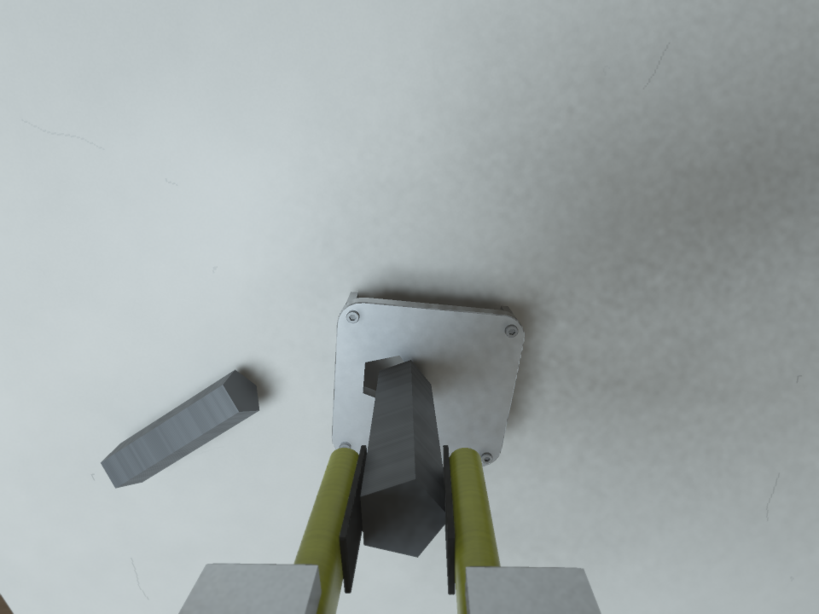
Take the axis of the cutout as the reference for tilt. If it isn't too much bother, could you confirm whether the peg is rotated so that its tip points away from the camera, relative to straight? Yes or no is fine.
Yes
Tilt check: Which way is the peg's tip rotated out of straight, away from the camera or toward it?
The tip is rotated 5° away from the camera.
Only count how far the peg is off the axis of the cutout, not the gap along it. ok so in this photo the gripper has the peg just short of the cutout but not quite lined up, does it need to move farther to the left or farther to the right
farther to the left
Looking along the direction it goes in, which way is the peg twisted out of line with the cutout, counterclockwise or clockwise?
It's twisted 7° counterclockwise out of line.
